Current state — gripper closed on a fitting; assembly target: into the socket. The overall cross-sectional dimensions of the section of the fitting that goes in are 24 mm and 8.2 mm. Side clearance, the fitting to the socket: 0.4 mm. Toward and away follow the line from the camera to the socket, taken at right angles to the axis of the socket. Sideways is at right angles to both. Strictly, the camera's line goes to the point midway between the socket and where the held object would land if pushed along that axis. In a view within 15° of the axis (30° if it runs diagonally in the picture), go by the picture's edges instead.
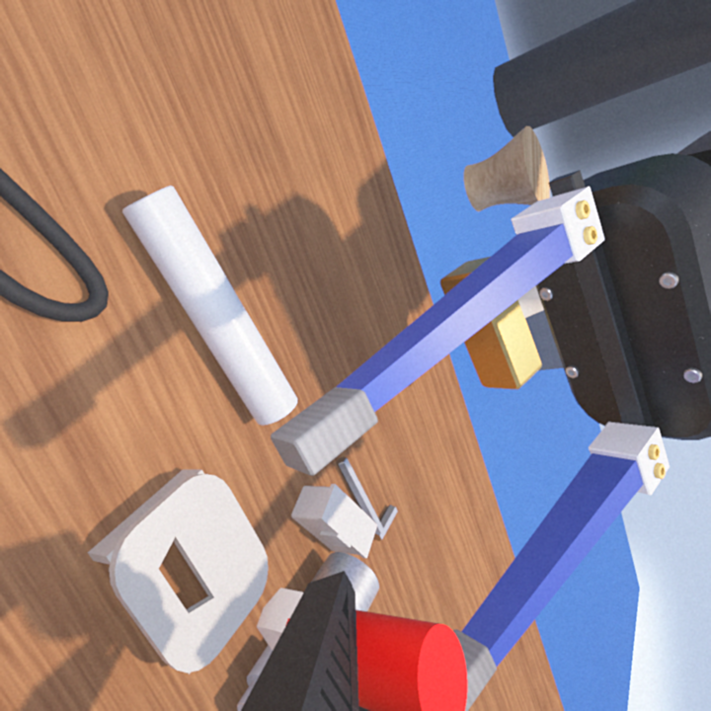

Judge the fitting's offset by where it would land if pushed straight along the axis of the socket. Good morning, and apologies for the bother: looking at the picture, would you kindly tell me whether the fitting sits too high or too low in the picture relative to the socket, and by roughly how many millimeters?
Too low, by 7.1 mm

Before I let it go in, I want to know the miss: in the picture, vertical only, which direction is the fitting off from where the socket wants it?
Down

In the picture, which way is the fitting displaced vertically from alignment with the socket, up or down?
Down

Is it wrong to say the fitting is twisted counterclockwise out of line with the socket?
No
